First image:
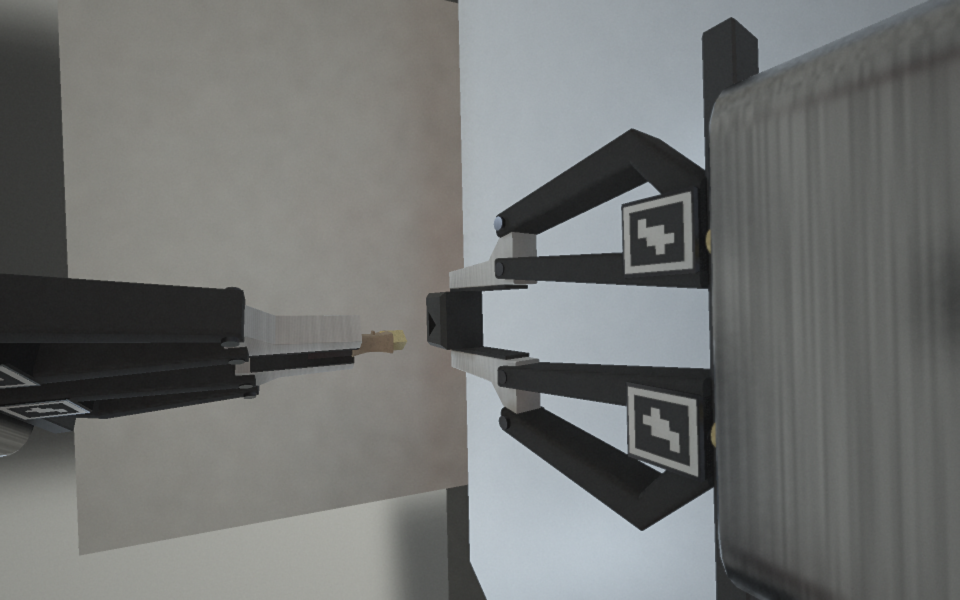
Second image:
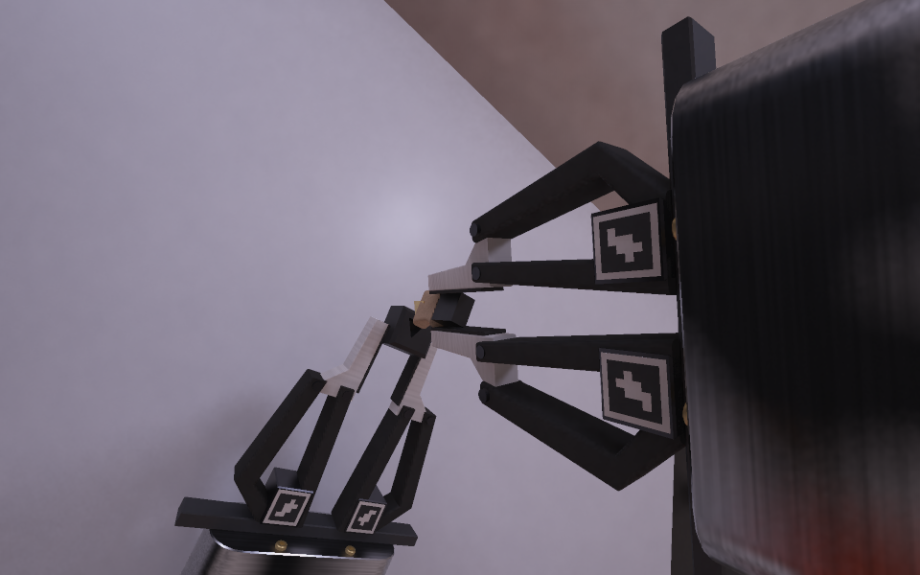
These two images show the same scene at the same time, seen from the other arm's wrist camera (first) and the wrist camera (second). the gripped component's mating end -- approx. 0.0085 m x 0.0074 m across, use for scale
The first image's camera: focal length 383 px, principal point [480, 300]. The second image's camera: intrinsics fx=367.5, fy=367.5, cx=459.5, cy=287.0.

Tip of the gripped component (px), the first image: [404, 340]
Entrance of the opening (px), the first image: [431, 324]
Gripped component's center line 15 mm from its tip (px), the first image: [367, 342]
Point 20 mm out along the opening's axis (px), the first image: [382, 326]
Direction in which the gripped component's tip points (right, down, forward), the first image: [0.90, -0.02, 0.44]
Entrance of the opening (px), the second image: [415, 327]
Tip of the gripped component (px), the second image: [418, 309]
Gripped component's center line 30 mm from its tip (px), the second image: [453, 309]
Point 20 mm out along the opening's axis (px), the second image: [435, 329]
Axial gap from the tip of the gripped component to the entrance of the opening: 9.6 mm
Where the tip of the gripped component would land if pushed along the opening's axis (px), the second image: [409, 309]
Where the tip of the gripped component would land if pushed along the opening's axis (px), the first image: [426, 338]
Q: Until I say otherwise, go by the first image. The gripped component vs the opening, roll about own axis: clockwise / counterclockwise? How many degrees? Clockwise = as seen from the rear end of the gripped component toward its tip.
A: Clockwise, 1 degree
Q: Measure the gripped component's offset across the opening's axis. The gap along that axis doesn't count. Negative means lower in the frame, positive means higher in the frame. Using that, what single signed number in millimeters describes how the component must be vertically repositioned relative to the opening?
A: +6.0 mm
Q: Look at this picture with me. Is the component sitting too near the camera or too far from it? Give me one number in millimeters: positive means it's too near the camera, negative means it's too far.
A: -7.6 mm
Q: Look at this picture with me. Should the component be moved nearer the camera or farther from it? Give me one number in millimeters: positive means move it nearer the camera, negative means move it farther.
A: +7.6 mm
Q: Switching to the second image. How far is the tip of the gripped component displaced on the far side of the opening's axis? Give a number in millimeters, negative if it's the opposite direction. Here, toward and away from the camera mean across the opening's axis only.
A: -3.9
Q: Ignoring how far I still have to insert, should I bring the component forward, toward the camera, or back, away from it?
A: I should bring it back.
